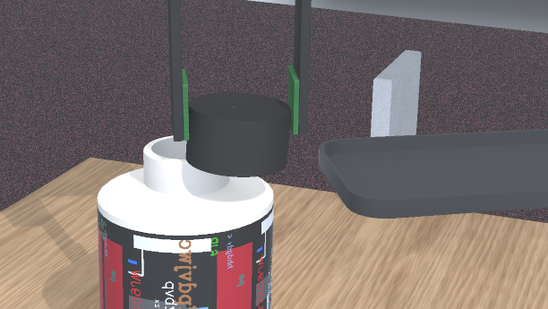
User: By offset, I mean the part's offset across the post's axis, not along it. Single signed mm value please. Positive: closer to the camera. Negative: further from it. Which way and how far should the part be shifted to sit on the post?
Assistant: -18.4

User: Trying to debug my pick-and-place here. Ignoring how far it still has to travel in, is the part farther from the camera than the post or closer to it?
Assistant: Closer

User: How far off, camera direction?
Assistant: 18.4 mm too close to the camera.

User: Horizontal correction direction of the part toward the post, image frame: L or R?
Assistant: L

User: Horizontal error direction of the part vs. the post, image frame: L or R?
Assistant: R

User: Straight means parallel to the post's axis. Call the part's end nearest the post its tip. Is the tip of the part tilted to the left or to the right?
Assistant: The tip is tilted to the left.
